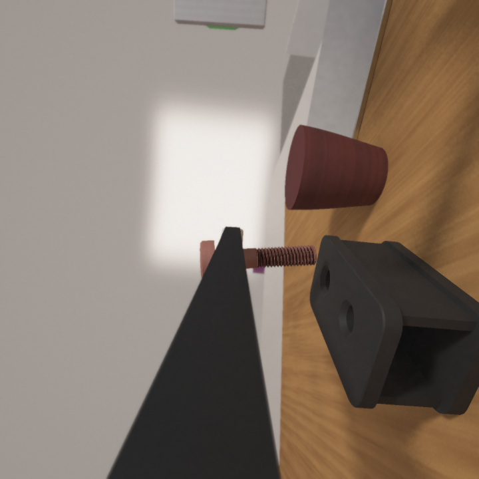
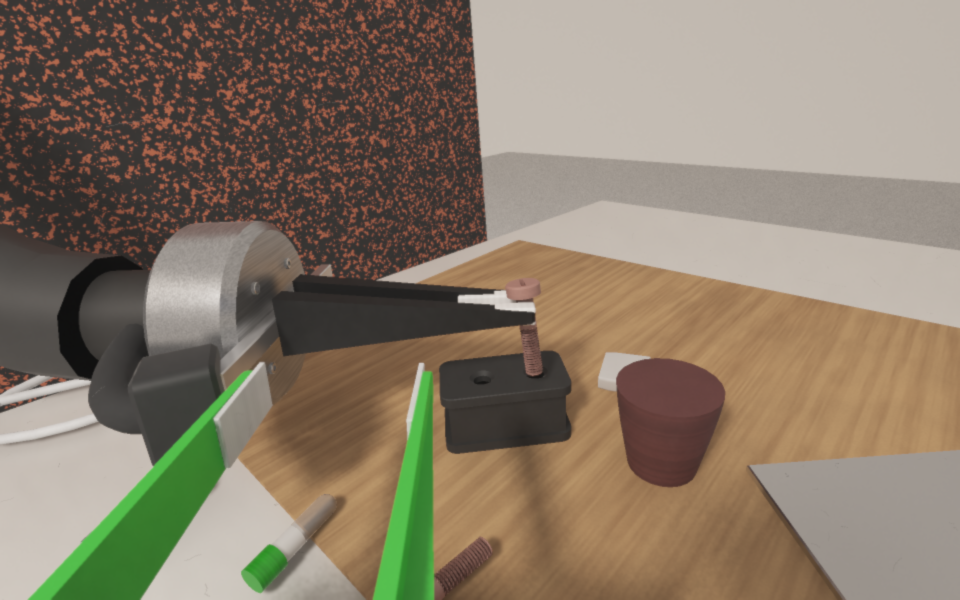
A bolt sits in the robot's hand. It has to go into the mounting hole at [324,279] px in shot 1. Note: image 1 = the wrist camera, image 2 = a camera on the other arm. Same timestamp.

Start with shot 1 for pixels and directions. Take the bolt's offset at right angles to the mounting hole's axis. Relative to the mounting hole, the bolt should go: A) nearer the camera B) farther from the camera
B

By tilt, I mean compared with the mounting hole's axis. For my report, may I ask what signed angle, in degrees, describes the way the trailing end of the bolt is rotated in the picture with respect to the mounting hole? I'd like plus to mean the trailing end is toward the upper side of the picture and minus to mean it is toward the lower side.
-8°

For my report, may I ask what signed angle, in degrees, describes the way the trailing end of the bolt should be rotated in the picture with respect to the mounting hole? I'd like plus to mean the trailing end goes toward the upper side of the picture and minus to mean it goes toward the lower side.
+8°

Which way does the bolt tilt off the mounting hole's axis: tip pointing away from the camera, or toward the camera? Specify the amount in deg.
away, 1°
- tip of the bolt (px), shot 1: [313, 255]
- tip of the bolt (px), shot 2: [534, 371]
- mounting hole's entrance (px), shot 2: [535, 371]
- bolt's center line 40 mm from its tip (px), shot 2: [523, 289]
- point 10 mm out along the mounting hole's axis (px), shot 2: [534, 353]
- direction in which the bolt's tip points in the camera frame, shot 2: [0.16, 0.94, 0.30]
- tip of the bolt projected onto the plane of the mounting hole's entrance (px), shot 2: [534, 385]
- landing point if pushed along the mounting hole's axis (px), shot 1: [332, 256]

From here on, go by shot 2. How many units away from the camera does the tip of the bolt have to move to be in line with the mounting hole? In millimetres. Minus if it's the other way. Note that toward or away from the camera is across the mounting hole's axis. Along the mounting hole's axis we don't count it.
11.6

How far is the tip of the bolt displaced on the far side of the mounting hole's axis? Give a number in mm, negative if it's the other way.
-11.6
